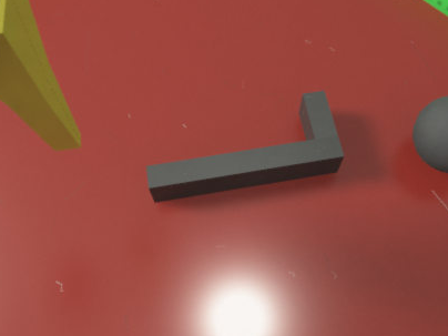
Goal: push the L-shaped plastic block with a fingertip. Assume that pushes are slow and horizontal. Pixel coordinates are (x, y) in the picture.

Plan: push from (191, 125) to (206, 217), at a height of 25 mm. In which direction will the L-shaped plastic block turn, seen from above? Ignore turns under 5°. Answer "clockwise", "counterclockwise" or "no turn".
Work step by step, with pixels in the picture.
In the picture, it goes mostly down.
The center of mass is at (261, 158). Projected to the push's height, it's at (262, 153).
The push's line passes left of the center of mass.
Pushing down, left of the center of mass, turns it counterclockwise.
Answer: counterclockwise
